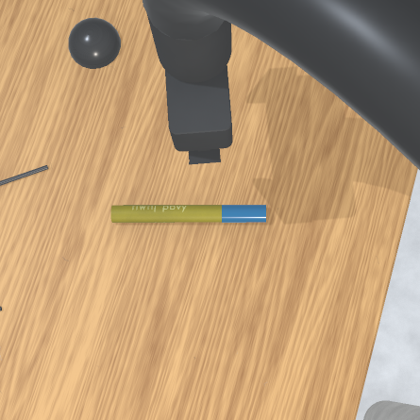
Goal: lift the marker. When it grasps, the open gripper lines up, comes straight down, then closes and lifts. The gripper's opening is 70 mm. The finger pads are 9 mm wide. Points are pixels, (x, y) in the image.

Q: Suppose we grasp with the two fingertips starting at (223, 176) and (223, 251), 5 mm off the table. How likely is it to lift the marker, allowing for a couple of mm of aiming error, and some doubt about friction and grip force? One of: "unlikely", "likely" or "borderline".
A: likely
